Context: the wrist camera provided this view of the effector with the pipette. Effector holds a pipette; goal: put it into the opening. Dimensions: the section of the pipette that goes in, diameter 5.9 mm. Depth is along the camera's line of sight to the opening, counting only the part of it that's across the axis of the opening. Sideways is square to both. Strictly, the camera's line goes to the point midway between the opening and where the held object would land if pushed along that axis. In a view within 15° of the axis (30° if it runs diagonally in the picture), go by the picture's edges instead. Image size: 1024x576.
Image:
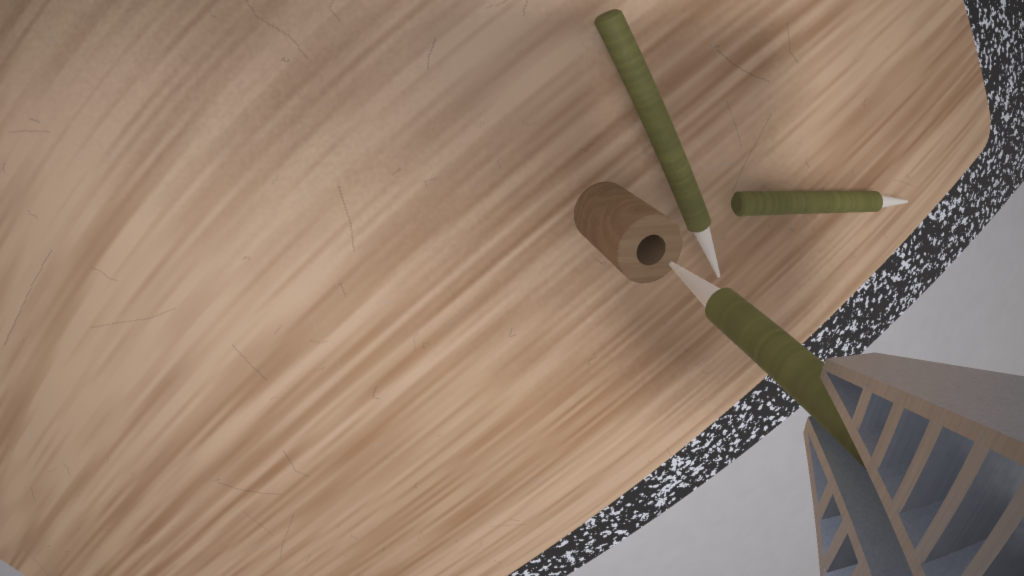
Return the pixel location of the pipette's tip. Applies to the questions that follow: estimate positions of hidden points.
[671, 263]
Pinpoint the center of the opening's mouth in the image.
[651, 250]
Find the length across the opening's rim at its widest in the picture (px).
33 px
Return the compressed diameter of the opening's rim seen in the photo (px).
27 px
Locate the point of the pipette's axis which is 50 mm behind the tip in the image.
[796, 369]
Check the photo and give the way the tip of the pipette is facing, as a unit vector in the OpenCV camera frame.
[-0.25, -0.42, 0.87]
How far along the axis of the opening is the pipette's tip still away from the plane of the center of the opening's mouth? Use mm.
9 mm
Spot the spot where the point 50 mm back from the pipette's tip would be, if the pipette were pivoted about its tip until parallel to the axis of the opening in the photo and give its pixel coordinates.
[796, 369]
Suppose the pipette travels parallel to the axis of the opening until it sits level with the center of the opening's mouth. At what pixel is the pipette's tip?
[655, 250]
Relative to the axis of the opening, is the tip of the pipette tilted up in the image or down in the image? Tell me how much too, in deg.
0.0°
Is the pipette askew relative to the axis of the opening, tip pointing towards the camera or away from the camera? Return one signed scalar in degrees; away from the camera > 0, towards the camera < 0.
0.0
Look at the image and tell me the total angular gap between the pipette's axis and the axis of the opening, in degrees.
0.0°
